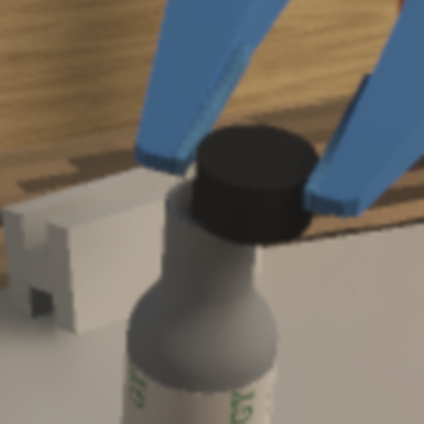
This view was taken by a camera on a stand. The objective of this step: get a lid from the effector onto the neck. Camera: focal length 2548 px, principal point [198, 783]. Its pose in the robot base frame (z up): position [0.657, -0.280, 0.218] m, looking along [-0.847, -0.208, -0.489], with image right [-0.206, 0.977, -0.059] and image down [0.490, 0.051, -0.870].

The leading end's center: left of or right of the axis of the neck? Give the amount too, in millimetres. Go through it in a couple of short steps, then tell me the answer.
Leading end at [251, 213], neck at [213, 201]
Gap along the axis ≈ 7.3 mm
Pushed straight on, it lands at [248, 249]
Its miss has a component of 39.3 px right
Scale that way ≈ 5.7 px/mm
Offset = 39.3 / 5.7 = 6.9 mm
Answer: right, 6.9 mm
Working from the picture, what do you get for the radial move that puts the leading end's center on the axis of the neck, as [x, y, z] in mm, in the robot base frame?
[-11.9, -8.4, 4.9]
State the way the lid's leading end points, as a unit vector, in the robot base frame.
[-0.23, -0.18, -0.96]
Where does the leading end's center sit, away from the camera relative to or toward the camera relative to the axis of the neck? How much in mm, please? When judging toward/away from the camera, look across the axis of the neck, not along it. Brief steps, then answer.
Leading end at [251, 213], neck at [213, 201]
Gap along the axis ≈ 7.3 mm
Pushed straight on, it lands at [248, 249]
Its miss has a component of 45.1 px toward the camera
Scale that way ≈ 3.28 px/mm
Offset = 45.1 / 3.28 = 13.8 mm
Answer: toward, 13.8 mm
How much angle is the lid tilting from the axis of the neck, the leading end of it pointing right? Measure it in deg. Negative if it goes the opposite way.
0
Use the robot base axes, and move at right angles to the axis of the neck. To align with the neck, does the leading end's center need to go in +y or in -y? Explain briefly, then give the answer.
Move right ≈ -6.9 mm, along [-0.17, 0.98, -0.14]
Move away from the camera ≈ 13.8 mm, along [-0.95, -0.12, 0.29]
y: -6.9 × 0.98 + 13.8 × -0.12 = -8.4 mm
Answer: -y
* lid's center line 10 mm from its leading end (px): [257, 162]
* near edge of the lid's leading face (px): [249, 246]
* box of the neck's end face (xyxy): [165, 174, 260, 228]
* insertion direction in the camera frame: [-0.06, 0.68, 0.73]
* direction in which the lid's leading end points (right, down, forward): [-0.07, 0.71, 0.70]
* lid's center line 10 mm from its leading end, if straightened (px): [256, 163]
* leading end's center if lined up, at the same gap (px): [216, 165]
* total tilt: 2°
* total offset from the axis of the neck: 15.4 mm
